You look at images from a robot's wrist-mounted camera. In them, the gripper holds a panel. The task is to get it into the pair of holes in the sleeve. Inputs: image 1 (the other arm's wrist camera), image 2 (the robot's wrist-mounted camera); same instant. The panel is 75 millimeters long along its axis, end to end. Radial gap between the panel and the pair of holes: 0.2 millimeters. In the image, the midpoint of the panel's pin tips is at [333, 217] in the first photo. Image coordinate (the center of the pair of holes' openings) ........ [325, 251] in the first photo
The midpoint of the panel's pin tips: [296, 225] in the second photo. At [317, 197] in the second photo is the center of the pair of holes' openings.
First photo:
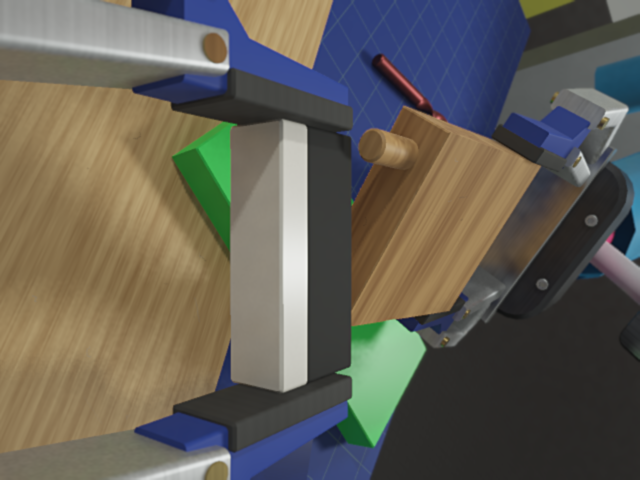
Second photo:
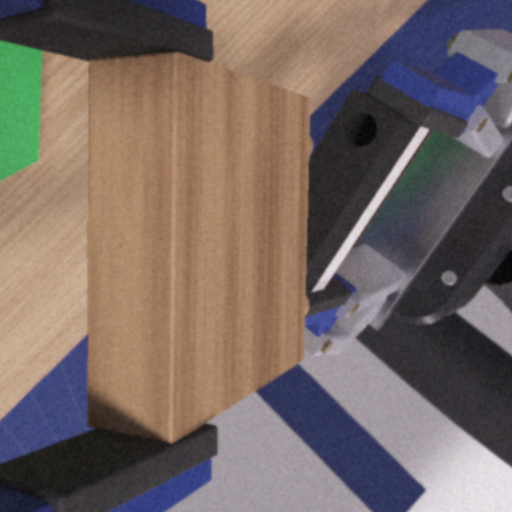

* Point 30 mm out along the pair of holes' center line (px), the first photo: [389, 247]
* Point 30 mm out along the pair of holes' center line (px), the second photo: [259, 197]
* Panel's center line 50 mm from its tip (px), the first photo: [438, 226]
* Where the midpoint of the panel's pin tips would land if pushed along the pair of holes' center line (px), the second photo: [301, 225]
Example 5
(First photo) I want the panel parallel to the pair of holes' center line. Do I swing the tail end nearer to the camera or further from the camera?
Further
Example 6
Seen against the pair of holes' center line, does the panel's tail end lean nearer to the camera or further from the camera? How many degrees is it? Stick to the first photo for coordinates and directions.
Nearer, 5°
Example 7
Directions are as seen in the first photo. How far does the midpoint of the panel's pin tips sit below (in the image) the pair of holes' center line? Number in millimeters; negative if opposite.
-7.9
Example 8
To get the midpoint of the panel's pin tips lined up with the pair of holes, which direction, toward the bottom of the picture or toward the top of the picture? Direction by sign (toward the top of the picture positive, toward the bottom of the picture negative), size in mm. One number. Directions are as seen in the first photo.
-7.9
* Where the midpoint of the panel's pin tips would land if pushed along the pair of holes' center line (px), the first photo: [326, 217]
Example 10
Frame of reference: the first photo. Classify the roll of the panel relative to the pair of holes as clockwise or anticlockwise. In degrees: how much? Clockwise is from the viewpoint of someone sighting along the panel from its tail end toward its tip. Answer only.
Anticlockwise, 32°
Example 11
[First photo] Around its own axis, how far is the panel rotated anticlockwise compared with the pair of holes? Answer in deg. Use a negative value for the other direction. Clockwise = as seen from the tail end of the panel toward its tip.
32
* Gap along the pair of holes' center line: 2.8 mm
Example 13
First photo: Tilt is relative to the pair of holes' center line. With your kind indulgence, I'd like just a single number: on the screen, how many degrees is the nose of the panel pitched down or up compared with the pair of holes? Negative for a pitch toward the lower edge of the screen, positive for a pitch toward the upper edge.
+2°
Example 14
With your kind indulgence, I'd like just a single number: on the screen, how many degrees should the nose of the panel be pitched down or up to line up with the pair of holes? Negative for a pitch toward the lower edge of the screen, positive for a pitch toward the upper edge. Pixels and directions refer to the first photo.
-2°
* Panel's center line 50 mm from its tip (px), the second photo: [203, 238]
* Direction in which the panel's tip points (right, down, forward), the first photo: [-0.66, -0.02, -0.75]
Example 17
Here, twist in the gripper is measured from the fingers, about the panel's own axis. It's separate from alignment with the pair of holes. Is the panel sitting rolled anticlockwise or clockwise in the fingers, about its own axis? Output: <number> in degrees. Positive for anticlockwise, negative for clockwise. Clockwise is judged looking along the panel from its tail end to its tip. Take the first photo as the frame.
-2
